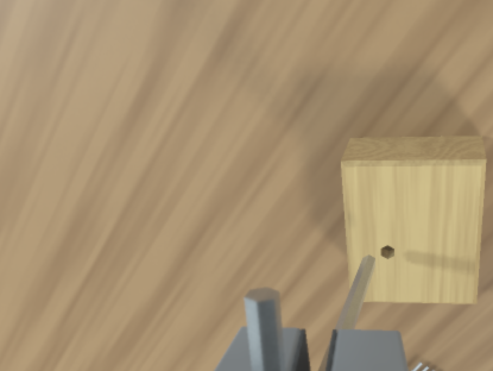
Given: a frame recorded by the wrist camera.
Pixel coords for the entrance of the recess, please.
(387, 252)

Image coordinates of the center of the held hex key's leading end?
(369, 261)

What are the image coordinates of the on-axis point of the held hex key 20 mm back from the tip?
(356, 296)

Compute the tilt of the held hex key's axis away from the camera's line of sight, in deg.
23

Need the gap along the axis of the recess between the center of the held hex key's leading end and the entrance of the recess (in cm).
0.73

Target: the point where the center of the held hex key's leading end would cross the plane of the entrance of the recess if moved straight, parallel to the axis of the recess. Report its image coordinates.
(372, 247)

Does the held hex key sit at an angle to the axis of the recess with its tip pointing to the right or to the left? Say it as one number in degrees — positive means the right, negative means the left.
+3

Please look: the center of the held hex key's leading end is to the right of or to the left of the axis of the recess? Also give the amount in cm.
0.40 cm left

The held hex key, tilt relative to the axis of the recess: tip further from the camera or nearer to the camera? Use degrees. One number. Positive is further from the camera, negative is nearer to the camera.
+7

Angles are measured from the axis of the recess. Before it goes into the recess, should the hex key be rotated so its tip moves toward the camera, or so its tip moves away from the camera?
It should be rotated so its tip moves toward the camera.

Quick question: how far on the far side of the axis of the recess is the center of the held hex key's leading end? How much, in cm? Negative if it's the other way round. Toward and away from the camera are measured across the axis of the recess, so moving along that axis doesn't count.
-0.06

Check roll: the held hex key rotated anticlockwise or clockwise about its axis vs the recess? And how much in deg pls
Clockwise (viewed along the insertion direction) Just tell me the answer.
1 degree clockwise

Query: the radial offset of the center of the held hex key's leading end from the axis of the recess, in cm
0.41
